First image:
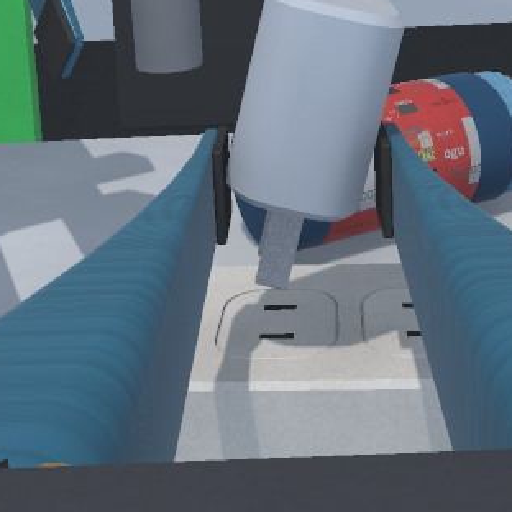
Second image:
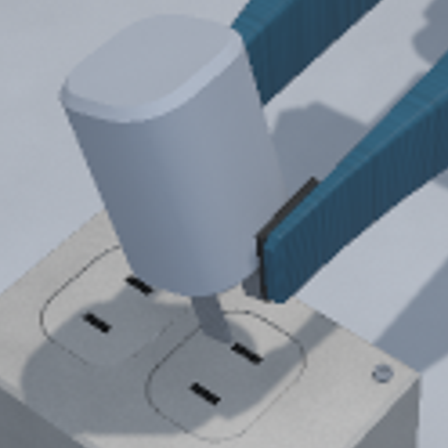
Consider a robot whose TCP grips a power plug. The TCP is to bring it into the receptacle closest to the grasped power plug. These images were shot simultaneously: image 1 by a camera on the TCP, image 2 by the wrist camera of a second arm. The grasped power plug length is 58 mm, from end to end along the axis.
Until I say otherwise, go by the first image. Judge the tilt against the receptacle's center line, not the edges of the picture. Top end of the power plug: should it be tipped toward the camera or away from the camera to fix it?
away
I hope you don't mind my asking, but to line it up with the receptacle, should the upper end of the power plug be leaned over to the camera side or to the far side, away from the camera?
Far side
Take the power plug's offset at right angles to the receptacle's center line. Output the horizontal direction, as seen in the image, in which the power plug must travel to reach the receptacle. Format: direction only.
right
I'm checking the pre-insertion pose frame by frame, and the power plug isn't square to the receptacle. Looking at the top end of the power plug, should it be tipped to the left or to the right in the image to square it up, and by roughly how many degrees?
To the left, about 15°
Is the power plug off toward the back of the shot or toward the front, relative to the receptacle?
Toward the front
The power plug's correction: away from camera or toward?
Away from the camera.
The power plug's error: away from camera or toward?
Toward the camera.
